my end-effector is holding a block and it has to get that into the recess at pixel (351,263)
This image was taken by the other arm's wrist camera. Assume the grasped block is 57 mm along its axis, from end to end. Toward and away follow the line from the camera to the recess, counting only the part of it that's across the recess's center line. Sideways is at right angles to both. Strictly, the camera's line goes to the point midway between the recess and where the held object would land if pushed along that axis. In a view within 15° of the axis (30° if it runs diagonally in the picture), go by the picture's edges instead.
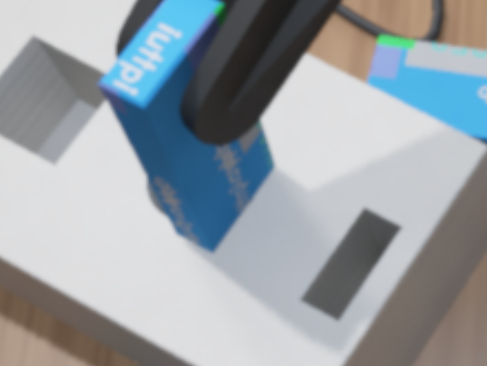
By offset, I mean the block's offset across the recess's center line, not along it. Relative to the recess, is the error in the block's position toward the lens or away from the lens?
Away from the lens

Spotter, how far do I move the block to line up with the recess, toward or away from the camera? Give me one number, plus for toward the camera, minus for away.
+26.4 mm

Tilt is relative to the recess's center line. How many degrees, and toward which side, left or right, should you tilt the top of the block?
4 degrees, left

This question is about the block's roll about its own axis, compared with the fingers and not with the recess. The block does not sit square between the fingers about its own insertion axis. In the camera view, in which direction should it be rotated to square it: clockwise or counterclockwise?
Clockwise

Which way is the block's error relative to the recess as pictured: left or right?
Left
